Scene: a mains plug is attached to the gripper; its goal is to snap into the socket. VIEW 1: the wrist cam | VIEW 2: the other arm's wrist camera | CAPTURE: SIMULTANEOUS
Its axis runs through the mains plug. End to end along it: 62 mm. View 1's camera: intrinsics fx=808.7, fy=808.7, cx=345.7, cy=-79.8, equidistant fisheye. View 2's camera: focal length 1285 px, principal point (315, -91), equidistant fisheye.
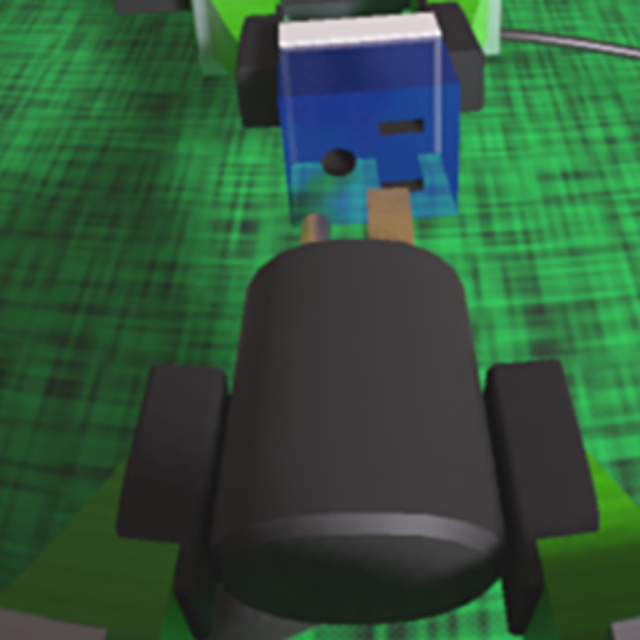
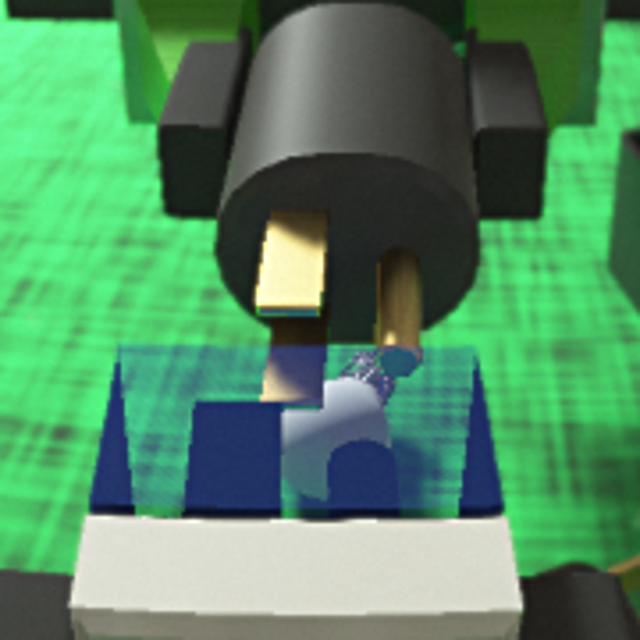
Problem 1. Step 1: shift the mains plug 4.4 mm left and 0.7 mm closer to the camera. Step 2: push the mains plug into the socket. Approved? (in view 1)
No. That move goes the wrong way. Swing the mains plug's back end 4° right, pivoting on its tip. Shift the mains plug 4.4 mm right and 0.7 mm closer to the camera. Then slide it straight in.
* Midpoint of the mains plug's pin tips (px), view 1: (354, 223)
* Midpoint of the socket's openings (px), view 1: (372, 160)
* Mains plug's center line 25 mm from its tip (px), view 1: (355, 338)
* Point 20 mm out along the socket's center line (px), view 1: (384, 232)
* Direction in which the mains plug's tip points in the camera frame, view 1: [0.00, -0.31, 0.95]
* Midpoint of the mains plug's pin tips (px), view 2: (340, 362)
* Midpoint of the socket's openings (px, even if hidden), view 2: (296, 463)
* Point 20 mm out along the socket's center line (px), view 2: (297, 329)
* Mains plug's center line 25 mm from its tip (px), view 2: (348, 227)
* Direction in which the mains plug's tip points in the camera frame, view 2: [-0.06, 0.33, -0.94]
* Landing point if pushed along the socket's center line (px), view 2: (344, 471)
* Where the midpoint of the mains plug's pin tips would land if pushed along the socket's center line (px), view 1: (348, 166)
